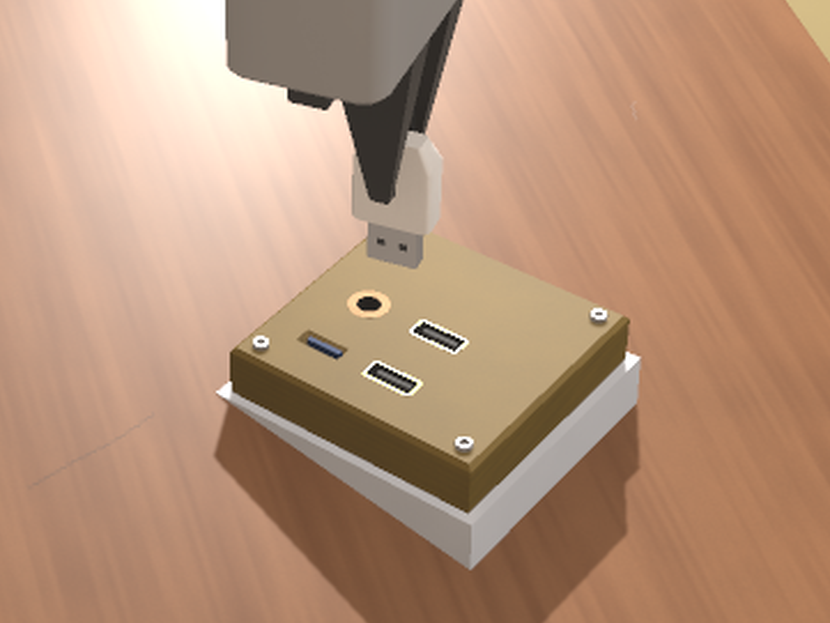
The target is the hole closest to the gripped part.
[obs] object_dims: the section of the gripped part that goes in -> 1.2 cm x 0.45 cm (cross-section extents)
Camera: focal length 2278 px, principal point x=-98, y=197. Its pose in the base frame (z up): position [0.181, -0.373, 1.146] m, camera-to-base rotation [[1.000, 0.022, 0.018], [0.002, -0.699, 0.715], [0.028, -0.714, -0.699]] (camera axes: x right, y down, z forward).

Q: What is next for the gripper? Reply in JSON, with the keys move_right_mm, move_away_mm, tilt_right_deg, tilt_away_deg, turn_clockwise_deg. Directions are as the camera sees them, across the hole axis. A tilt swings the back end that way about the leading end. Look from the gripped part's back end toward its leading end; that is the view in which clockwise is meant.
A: {"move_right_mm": 0.1, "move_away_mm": 0.2, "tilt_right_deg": 0, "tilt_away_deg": 0, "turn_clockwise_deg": 14}
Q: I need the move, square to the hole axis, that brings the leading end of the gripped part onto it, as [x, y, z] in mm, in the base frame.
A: [0.2, 0.1, 0.0]
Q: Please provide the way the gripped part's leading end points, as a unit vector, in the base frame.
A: [0.14, -0.13, -0.98]
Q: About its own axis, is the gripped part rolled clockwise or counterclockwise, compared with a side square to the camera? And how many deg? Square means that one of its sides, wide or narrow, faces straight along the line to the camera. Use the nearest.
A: Clockwise, 20 degrees
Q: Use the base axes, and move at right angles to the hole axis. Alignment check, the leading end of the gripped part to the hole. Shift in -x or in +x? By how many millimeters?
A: +x, 0.2 mm
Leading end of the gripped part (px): x=394, y=258
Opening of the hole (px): x=392, y=378
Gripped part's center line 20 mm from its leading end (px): x=396, y=189
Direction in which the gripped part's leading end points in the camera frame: [0.11, 0.80, 0.59]
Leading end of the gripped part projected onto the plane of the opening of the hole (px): x=391, y=378
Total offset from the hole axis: 0.2 mm
